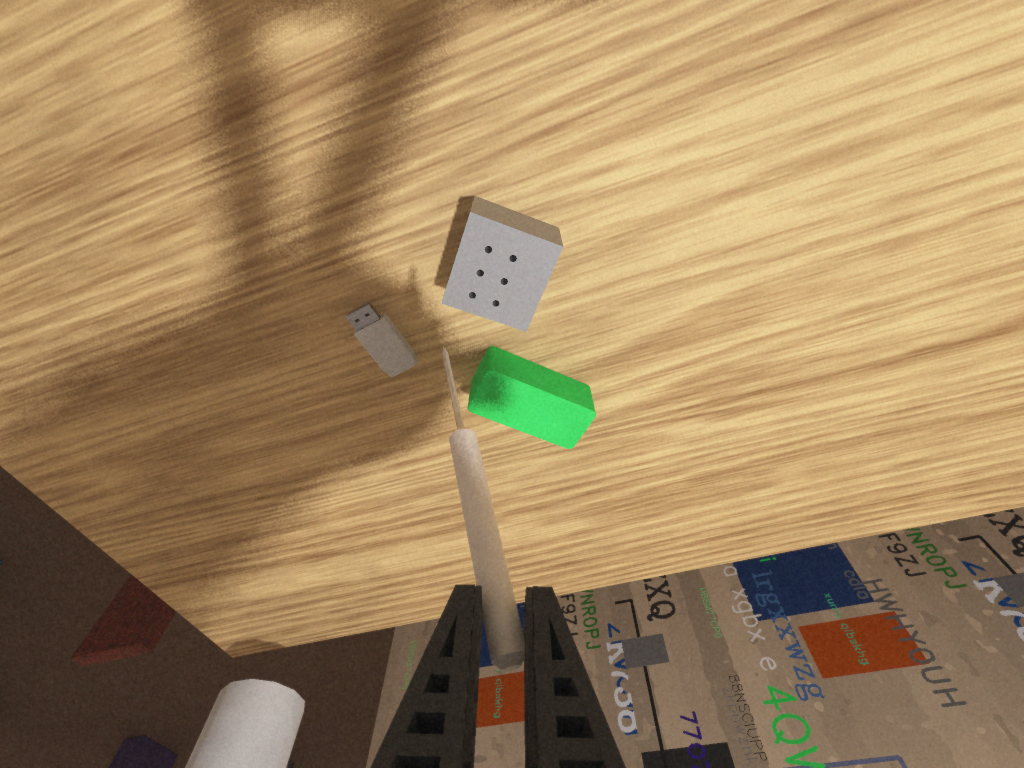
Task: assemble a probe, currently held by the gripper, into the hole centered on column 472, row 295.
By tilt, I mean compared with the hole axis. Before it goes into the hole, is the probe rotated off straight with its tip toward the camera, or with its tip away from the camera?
It's rotated with its tip toward the camera.

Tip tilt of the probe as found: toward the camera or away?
As found, the tip is tilted 11° toward the camera.

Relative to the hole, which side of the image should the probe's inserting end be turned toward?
Right

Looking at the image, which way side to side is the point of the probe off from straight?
Left

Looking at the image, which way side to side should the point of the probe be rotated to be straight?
Right

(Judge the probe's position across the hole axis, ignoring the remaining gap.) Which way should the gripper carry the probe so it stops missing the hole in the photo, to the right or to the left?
It should carry it to the right.

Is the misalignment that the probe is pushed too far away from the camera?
No
